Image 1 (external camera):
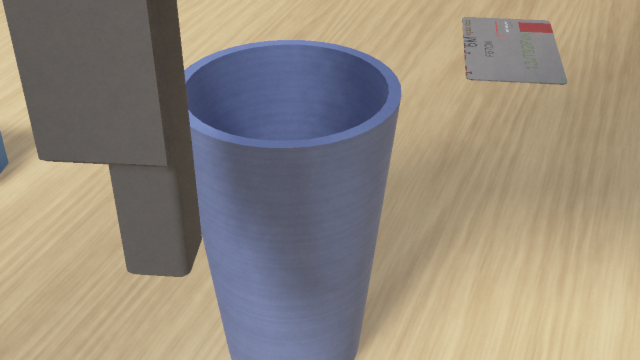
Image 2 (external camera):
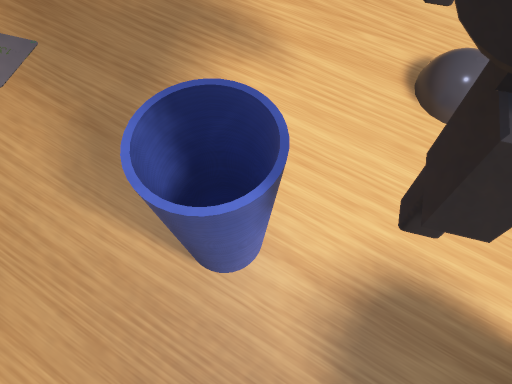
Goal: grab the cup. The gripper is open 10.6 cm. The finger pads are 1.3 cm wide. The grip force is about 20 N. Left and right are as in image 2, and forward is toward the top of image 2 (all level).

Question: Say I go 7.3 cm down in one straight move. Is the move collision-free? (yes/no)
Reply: yes
